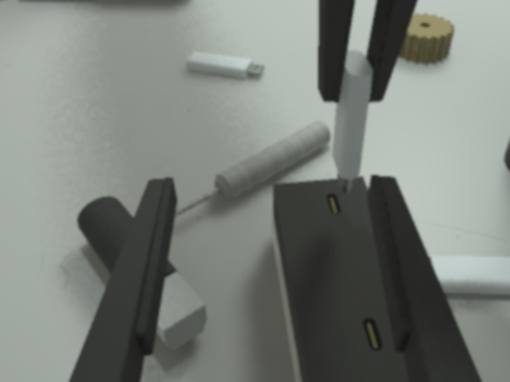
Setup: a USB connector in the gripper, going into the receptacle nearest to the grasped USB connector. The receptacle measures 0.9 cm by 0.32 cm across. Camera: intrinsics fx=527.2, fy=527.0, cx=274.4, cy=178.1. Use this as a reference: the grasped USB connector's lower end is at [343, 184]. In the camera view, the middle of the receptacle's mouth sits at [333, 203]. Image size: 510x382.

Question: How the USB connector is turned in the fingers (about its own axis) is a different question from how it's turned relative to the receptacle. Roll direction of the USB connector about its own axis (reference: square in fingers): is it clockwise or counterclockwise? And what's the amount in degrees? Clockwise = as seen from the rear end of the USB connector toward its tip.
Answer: counterclockwise, 1°
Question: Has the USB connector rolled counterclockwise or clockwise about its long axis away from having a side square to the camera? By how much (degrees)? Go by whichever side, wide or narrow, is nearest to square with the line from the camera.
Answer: counterclockwise, 17°
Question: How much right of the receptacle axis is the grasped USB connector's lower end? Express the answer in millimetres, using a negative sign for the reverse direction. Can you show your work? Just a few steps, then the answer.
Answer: Tip at [343, 184], receptacle at [333, 203]
Gap along the axis ≈ 11.6 mm
Pushed straight in, it lands at [340, 212]
Its miss has a component of 7.8 px right
Scale that way ≈ 3.33 px/mm
Offset = 7.8 / 3.33 = 2.3 mm
Answer: 2.3
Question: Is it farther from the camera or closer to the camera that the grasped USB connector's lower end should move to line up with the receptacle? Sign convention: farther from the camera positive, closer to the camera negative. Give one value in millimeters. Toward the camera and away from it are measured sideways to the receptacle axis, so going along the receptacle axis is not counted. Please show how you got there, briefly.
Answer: Tip at [343, 184], receptacle at [333, 203]
Gap along the axis ≈ 11.6 mm
Pushed straight in, it lands at [340, 212]
Its miss has a component of 8.8 px closer to the camera
Scale that way ≈ 2.31 px/mm
Offset = 8.8 / 2.31 = 3.8 mm
Answer: 3.8
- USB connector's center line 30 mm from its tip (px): [352, 93]
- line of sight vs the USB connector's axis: 48°
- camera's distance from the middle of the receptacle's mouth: 16.2 cm
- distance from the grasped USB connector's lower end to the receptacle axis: 4.5 mm
